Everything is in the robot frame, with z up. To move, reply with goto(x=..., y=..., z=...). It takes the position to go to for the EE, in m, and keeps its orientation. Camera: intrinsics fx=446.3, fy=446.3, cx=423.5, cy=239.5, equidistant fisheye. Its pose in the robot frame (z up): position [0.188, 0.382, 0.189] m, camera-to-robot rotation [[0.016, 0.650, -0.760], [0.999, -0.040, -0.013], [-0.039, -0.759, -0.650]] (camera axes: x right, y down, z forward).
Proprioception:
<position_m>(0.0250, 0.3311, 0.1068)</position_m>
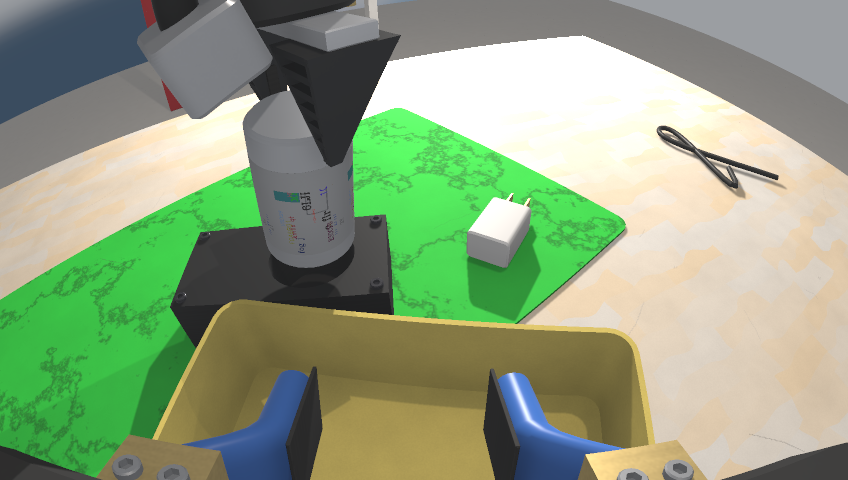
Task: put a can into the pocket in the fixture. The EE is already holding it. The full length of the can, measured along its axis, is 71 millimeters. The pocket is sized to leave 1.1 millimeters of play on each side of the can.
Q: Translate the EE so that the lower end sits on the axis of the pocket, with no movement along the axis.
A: goto(x=0.0227, y=0.3278, z=0.1068)
